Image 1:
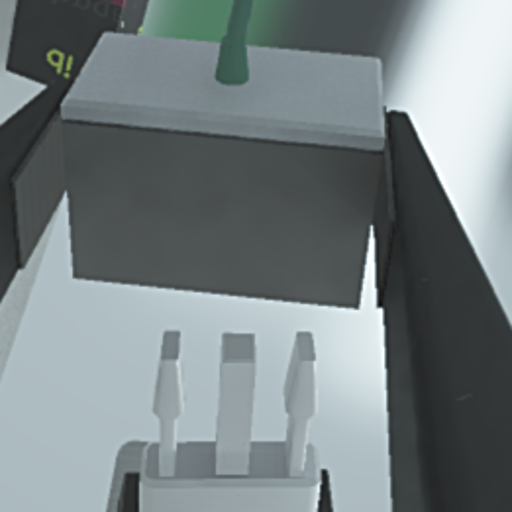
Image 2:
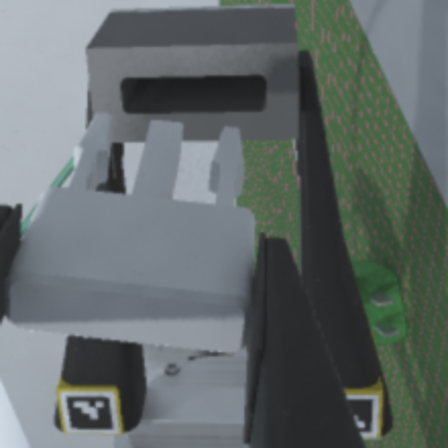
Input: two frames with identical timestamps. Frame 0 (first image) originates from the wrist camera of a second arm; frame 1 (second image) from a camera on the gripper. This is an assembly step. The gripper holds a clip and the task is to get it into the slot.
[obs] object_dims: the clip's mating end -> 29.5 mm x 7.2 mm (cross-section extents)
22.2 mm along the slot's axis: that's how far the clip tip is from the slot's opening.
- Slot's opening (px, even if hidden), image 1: [225, 246]
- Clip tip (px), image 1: [238, 345]
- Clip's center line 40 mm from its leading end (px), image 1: [228, 507]
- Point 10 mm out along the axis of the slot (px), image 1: [223, 291]
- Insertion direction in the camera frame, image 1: [0.06, -0.88, -0.47]
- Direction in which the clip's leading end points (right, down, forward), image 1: [0.07, -0.92, -0.38]
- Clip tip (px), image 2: [166, 137]
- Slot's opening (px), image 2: [193, 94]
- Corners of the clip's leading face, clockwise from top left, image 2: [95, 112], [239, 127], [235, 161], [94, 145]
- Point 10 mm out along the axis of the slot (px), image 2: [189, 112]
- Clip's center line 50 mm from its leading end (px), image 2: [126, 314]
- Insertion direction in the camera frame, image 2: [0.07, -0.40, 0.91]
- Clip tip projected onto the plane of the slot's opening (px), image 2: [178, 95]
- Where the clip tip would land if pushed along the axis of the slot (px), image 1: [244, 248]
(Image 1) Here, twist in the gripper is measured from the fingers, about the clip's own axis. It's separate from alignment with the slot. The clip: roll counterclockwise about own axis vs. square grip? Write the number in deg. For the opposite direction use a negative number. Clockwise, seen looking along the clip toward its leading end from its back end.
-0.1
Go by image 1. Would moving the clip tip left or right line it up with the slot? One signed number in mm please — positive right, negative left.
-3.2
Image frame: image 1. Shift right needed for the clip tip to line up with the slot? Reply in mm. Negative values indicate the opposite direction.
-3.2
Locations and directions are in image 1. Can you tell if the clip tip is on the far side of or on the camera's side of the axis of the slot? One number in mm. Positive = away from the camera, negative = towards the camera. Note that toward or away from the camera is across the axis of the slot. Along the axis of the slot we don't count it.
-0.3
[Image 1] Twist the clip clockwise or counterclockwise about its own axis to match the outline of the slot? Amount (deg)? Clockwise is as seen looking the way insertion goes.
Counterclockwise, 8.2°
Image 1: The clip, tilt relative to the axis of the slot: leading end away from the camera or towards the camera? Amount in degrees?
Away, 5.4°
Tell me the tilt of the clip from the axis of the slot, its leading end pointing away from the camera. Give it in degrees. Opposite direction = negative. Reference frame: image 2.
-5.1
